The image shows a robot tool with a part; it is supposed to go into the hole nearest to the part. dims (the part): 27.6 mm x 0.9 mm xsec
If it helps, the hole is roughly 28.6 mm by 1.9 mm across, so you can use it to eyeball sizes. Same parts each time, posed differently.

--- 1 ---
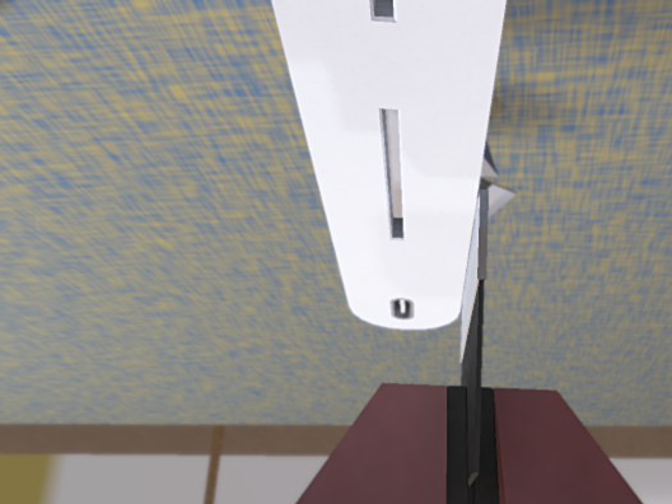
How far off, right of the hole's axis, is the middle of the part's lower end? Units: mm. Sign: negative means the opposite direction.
+10.6
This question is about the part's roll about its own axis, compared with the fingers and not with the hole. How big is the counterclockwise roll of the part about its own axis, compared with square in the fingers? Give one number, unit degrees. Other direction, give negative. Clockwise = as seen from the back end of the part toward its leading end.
0
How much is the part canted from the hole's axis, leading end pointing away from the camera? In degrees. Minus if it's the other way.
-2
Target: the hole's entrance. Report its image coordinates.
(394, 185)
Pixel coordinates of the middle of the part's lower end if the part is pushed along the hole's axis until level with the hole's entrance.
(475, 165)

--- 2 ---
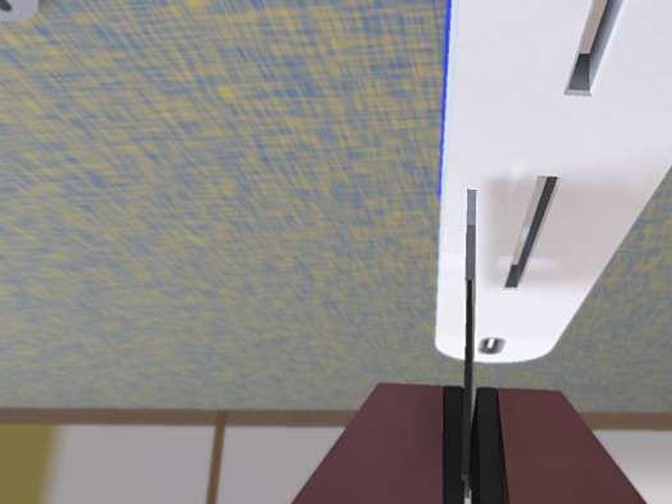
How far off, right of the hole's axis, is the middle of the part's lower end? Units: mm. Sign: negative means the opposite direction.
-6.7
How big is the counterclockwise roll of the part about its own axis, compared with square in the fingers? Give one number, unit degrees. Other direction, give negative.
+5
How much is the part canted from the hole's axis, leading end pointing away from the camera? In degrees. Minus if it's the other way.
0
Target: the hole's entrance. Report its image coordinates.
(526, 243)
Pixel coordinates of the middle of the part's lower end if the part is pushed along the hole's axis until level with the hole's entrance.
(472, 241)

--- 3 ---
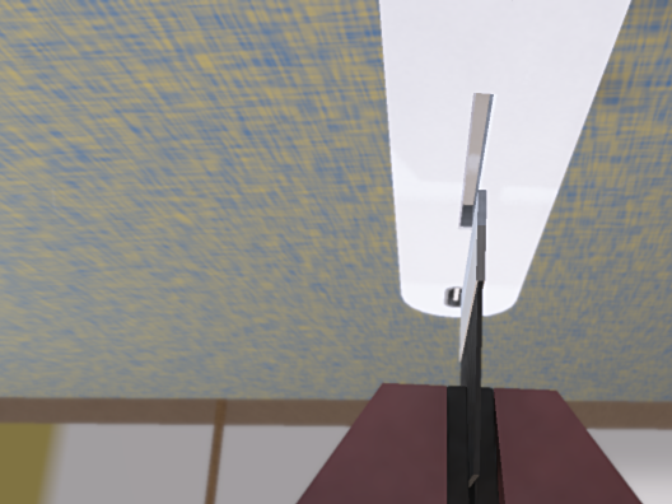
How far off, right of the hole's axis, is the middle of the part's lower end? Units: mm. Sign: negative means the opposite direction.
0.0
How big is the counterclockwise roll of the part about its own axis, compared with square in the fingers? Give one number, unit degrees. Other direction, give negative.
0
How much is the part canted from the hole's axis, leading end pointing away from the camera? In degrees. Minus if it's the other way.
0
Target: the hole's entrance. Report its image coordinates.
(473, 173)
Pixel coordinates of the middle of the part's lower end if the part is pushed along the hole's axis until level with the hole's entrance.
(473, 173)

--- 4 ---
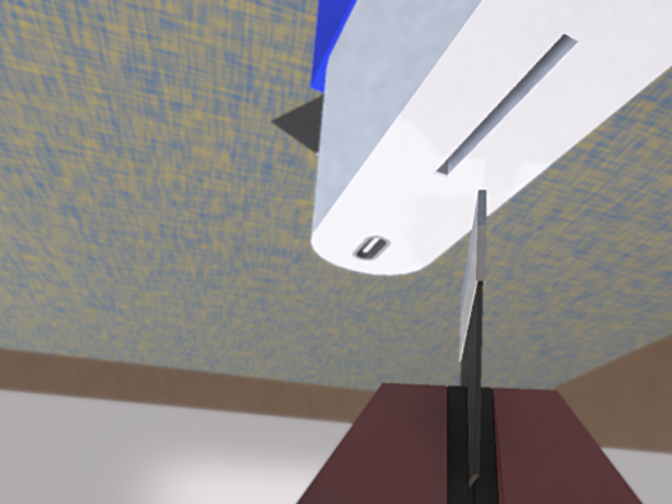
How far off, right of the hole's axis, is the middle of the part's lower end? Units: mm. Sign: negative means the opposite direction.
-2.7
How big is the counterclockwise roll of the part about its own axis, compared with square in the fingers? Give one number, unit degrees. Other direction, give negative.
0
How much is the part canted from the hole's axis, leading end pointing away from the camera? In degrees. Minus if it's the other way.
0
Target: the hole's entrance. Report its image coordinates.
(496, 118)
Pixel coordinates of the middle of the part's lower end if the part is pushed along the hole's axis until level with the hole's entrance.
(474, 140)

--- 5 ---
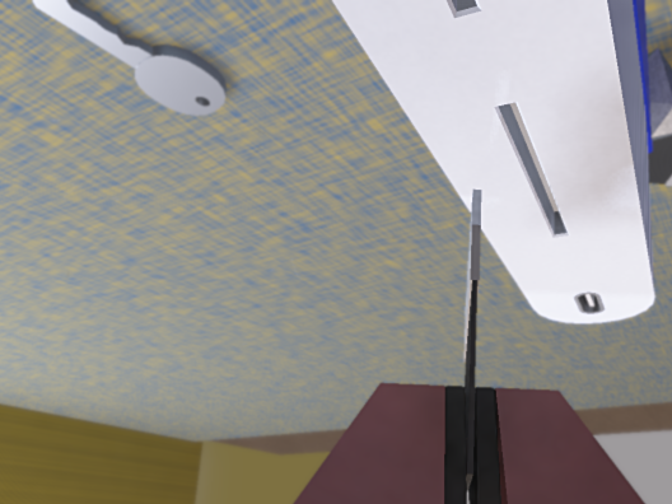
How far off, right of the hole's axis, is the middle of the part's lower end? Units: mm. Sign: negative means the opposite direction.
-8.0
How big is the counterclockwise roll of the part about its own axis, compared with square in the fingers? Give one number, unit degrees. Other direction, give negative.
+2
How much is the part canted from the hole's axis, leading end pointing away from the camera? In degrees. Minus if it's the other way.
0
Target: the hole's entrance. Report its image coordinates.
(538, 181)
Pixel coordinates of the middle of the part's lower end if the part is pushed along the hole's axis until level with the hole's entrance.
(474, 189)

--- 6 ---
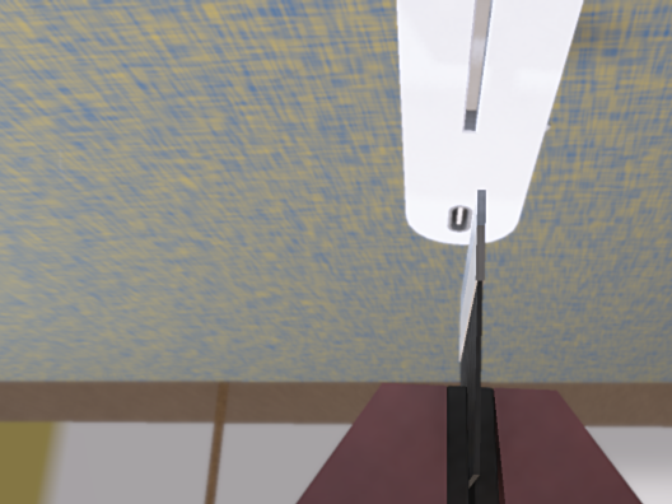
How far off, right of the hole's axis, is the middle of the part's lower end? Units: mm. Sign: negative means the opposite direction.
-0.3
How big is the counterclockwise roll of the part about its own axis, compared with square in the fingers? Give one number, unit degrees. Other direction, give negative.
0
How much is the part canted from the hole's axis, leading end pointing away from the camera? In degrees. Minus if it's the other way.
0
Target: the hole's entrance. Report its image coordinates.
(477, 63)
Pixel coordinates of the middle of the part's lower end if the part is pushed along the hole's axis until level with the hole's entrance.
(475, 65)

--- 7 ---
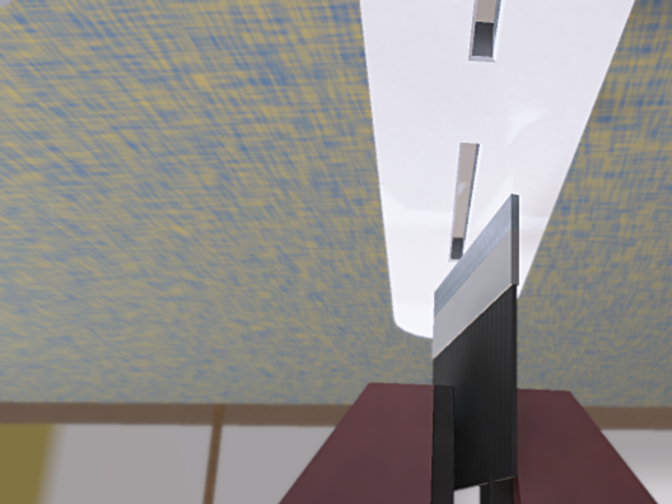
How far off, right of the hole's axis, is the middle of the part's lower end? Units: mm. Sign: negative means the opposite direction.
+1.1
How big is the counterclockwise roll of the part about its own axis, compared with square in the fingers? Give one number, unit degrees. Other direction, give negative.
-16
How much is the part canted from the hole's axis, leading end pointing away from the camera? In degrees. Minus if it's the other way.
0
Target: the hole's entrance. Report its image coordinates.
(462, 212)
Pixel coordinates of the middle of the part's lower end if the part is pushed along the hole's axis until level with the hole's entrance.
(471, 201)

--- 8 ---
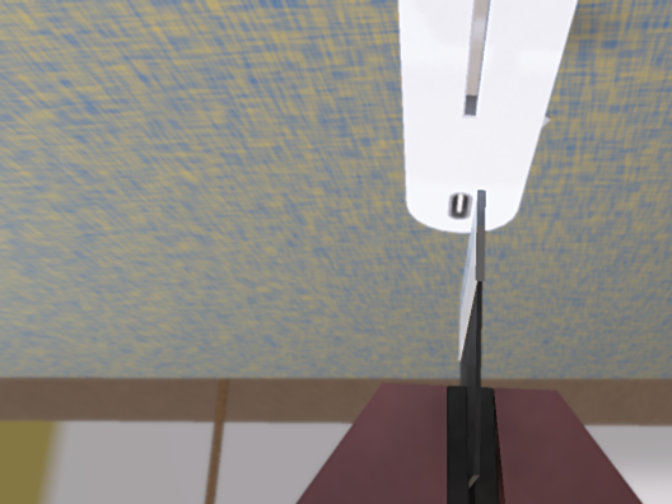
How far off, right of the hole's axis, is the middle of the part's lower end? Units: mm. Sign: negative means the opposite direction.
-0.3
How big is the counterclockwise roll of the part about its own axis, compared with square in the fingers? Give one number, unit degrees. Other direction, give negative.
0
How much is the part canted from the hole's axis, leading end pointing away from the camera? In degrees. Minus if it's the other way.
0
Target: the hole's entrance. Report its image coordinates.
(478, 46)
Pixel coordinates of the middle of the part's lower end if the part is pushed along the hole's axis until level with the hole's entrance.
(476, 47)
